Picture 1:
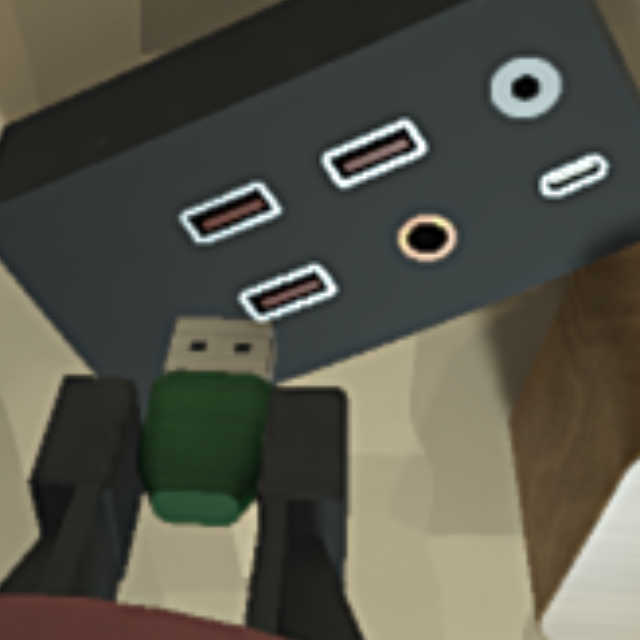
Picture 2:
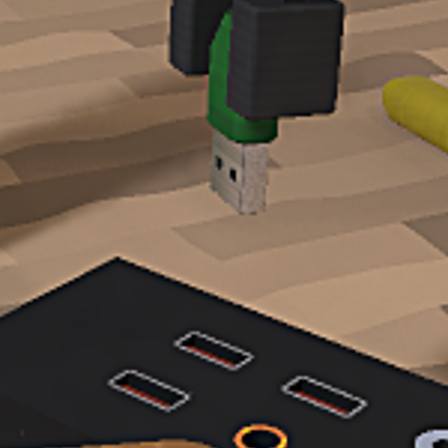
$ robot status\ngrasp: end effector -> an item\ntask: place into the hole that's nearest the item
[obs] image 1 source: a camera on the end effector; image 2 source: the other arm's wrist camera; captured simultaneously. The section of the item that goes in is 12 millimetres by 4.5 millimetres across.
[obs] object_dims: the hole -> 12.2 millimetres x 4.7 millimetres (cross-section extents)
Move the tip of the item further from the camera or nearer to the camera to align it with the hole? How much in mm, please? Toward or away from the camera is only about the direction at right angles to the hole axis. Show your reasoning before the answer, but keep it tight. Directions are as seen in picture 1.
Picture 1: leading end at (226, 332), hole at (229, 213)
Picture 2: leading end at (236, 200), hole at (213, 350)
Let g be the gap along the axis, d the offset away from picture 1's camera, and s the offset to the right in picture 1
s ≈ 1.4 mm
In picture 1 it looks 14.7 mm out along the axis: 0.61 g + 0.79 d - 0.01 s = 14.7
In picture 2 it looks 24.2 mm out along the axis: 0.87 g - 0.14 d - 0.48 s = 24.2
Solving: g = 28.1 mm, d = -3.1 mm
Answer: Further, 3.1 mm

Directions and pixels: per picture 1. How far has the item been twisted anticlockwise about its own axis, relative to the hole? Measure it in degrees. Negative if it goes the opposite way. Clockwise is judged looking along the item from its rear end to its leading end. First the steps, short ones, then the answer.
Across its leading end, its midline runs from (178, 329) to (275, 333)
Matched to the hole, that would run from (185, 347) to (269, 316)
So it's rolled about 27° clockwise
Answer: -27

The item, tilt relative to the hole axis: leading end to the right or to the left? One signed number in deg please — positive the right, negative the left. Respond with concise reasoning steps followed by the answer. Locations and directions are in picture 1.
Leading end at (226, 332)
30 mm back along its center line: (196, 505)
If it were straight, that would be at (207, 517)
The difference has a component of 12.8 px to the left
At about 9.62 px/mm, that's 12.8 / 9.62 = 1.3 mm
Its rear end leans asin(1.3 / 30) = 2° that way, so its leading end points to the right
Answer: 2

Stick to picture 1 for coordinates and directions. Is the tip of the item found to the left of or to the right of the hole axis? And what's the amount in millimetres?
Right, 1.4 mm

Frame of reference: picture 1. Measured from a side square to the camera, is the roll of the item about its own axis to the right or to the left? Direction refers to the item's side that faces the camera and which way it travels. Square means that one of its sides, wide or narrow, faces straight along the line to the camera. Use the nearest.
Left

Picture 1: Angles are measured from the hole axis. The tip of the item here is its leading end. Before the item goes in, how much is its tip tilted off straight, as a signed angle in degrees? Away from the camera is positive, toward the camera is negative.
+3°
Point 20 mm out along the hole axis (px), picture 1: (218, 305)
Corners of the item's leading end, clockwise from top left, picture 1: (177, 315), (275, 319), (276, 347), (179, 343)
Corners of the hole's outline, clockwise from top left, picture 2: (176, 344), (194, 333), (250, 356), (233, 367)
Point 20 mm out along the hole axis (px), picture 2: (215, 244)
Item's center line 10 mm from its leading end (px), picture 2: (240, 142)
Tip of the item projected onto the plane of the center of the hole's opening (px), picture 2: (233, 352)
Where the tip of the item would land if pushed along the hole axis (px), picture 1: (242, 197)
